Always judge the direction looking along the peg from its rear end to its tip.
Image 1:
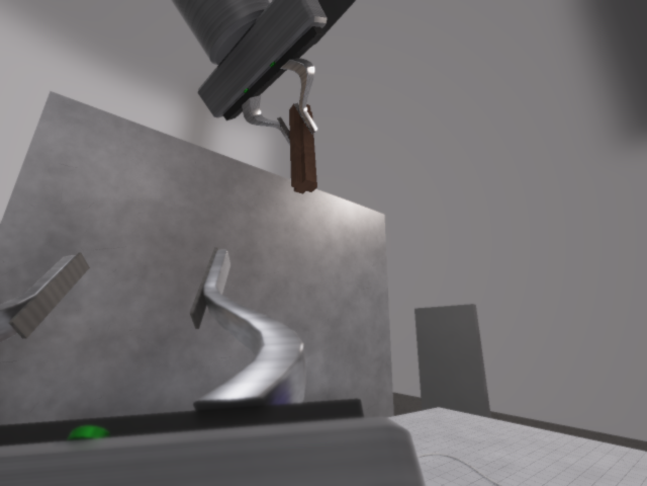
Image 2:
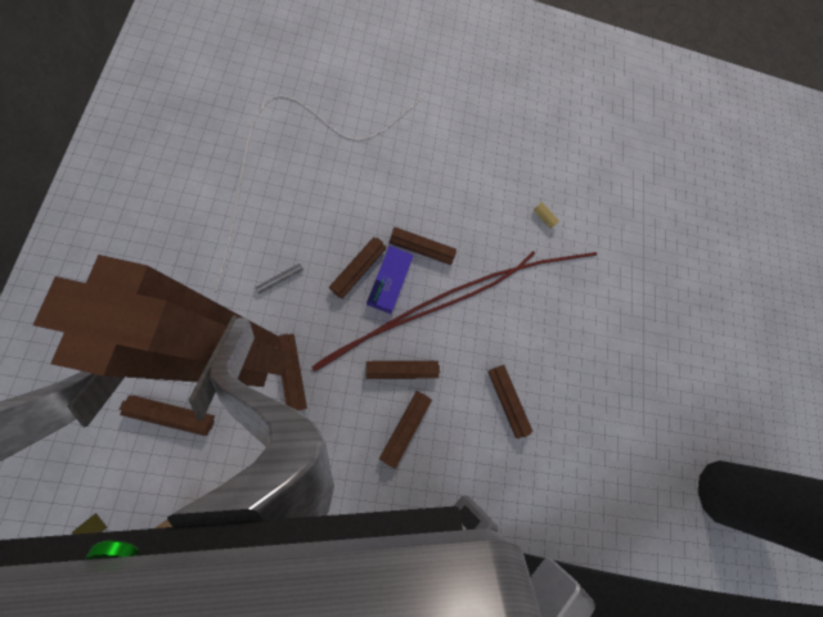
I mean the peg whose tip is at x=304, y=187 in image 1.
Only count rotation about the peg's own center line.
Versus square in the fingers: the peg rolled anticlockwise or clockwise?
Clockwise
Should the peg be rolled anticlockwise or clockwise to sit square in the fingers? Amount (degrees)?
15° anticlockwise
